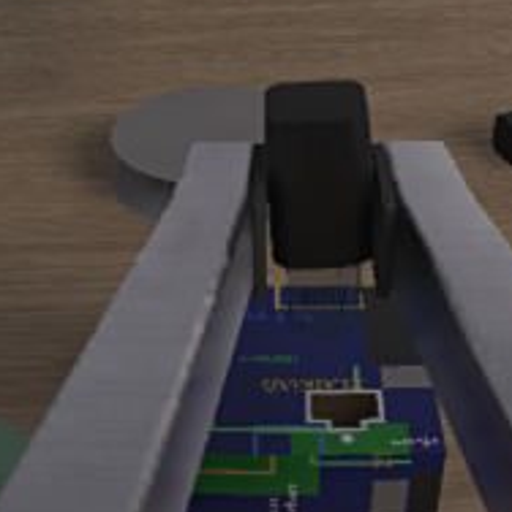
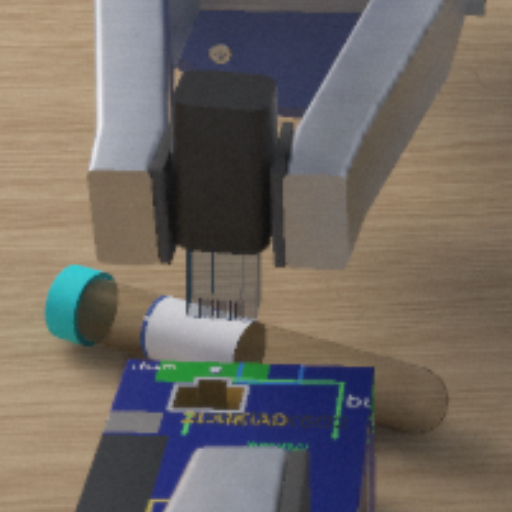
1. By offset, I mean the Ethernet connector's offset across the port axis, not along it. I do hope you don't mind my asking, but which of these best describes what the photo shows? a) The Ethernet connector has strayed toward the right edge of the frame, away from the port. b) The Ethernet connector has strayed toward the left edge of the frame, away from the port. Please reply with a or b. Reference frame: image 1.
b

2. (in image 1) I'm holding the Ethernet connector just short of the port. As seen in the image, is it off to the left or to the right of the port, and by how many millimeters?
To the left, 4 mm

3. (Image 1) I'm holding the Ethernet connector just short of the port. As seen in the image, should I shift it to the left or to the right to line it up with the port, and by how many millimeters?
To the right, 4 mm

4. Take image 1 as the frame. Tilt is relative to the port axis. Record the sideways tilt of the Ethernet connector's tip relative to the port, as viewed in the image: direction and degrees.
Right, 4°

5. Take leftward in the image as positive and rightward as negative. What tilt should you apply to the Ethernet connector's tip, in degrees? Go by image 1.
4°

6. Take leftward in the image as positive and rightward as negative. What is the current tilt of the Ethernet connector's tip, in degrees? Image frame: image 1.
-4°
